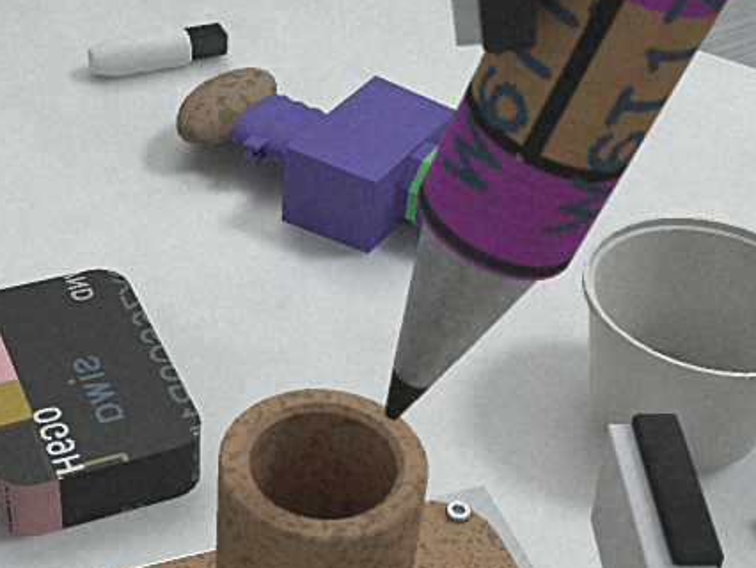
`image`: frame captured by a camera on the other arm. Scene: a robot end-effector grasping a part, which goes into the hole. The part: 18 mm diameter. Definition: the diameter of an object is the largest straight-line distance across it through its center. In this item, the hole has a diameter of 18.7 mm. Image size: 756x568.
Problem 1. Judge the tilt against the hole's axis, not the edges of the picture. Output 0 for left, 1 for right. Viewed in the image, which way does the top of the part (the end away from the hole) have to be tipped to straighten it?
0
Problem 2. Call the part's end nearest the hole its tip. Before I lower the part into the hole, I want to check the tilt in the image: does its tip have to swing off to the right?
Yes
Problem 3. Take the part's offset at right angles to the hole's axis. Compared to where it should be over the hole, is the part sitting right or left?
right
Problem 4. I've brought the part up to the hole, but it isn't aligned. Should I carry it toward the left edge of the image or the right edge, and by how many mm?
The left edge, 7.6 mm
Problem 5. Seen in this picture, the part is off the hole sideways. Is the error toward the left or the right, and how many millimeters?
Toward the right, 7.6 mm
